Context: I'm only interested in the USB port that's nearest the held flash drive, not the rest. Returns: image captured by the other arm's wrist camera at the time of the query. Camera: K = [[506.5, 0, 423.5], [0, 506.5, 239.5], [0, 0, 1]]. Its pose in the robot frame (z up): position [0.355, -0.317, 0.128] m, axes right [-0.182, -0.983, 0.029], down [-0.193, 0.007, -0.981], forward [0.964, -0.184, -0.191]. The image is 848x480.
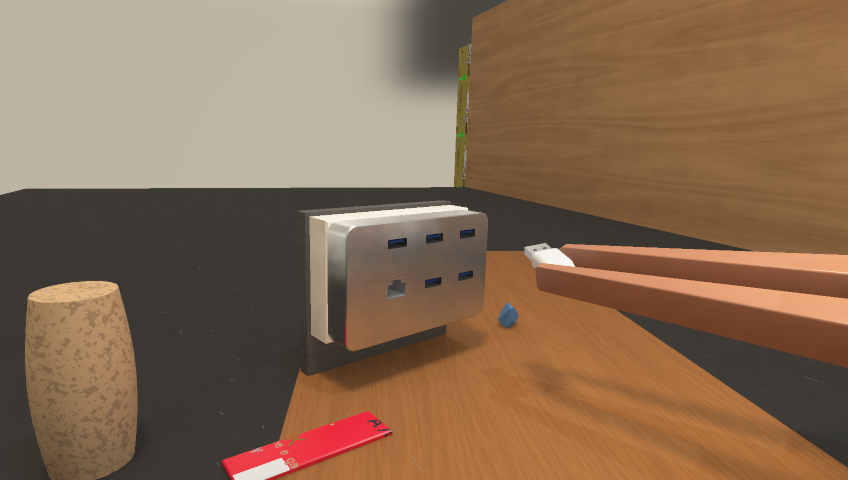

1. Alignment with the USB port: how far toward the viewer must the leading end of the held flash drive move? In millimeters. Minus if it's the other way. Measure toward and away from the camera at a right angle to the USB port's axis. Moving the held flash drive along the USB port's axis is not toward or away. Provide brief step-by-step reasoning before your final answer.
Leading end at (535, 248), USB port at (467, 233)
Gap along the axis ≈ 42.3 mm
Pushed straight in, it lands at (476, 236)
Its miss has a component of 8.7 px away from the viewer
Scale that way ≈ 1.16 px/mm
Offset = 8.7 / 1.16 = 7.5 mm
Answer: 7.5

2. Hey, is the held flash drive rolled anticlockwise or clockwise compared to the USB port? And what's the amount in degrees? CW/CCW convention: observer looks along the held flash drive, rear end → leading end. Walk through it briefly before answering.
Across its leading end, its midline runs from (524, 250) to (545, 246)
Matched to the USB port, that would run from (524, 248) to (545, 248)
So it's rolled about 12° anticlockwise
Answer: 12 degrees anticlockwise

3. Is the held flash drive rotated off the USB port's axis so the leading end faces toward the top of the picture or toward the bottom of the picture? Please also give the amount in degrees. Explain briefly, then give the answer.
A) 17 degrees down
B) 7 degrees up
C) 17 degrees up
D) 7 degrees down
Leading end at (535, 248)
10 mm back along its center line: (543, 256)
If it were straight, that would be at (551, 252)
The difference has a component of 5.6 px toward the bottom of the picture
At about 1.96 px/mm, that's 5.6 / 1.96 = 2.9 mm
Its rear end leans asin(2.9 / 10) = 17° that way, so its leading end points toward the top of the picture
Answer: C

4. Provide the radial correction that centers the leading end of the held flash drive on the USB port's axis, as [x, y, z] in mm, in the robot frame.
[-3.7, 6.2, 2.0]

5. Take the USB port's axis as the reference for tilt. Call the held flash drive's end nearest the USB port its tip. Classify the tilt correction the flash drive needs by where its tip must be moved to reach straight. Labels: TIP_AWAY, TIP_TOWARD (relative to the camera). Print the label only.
TIP_TOWARD

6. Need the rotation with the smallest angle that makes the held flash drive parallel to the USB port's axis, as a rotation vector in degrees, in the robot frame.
[-6, 9, 27]

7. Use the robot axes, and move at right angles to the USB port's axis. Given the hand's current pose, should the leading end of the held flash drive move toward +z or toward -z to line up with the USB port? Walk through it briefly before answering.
Move toward the bottom of the picture ≈ -0.2 mm, along [-0.12, 0.21, -0.97]
Move away from the viewer ≈ -7.5 mm, along [0.49, -0.84, -0.24]
z: -0.2 × -0.97 + -7.5 × -0.24 = 2.0 mm
Answer: +z
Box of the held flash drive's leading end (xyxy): [524, 242, 545, 254]
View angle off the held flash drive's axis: 34 degrees
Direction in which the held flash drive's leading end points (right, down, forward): [-0.23, -0.37, 0.90]
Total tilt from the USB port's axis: 29 degrees
